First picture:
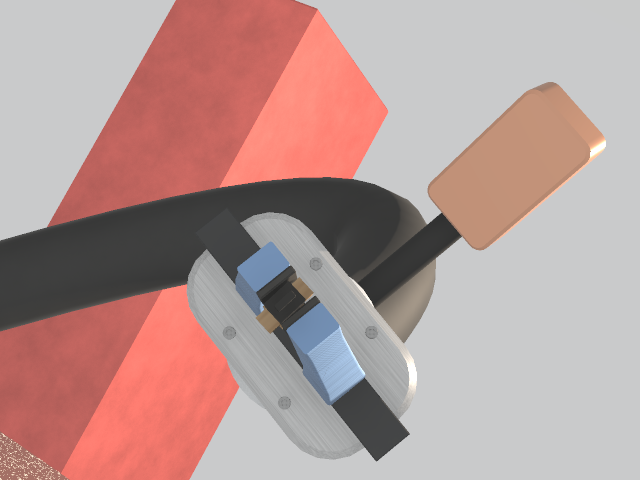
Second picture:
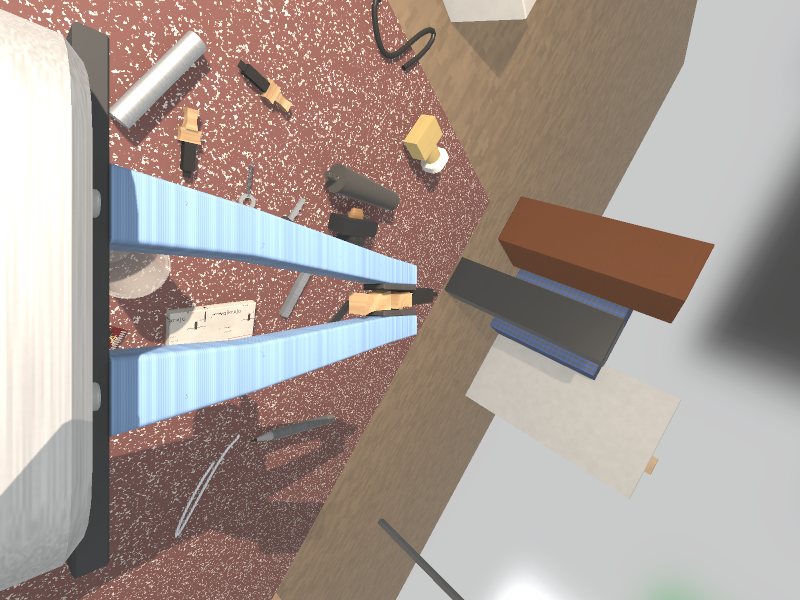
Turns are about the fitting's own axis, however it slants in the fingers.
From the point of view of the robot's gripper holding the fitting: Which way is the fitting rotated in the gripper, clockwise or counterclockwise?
clockwise

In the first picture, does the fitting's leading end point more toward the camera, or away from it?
toward

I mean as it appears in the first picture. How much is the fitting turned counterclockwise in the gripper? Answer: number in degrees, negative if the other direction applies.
4
